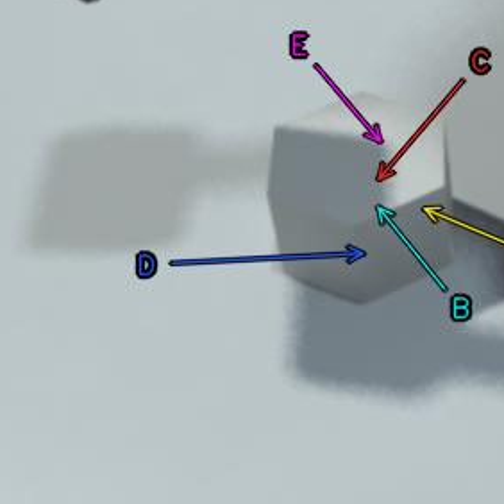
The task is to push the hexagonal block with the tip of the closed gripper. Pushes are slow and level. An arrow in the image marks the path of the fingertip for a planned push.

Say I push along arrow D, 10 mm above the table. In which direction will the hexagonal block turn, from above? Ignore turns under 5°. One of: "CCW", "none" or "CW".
CCW
